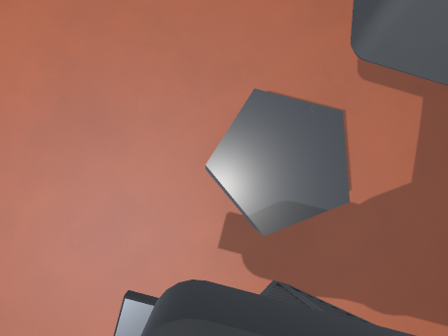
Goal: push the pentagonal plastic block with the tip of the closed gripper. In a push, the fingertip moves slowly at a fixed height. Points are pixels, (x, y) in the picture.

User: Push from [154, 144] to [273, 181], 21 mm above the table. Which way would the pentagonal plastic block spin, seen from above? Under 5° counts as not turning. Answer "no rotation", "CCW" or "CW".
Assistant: CCW
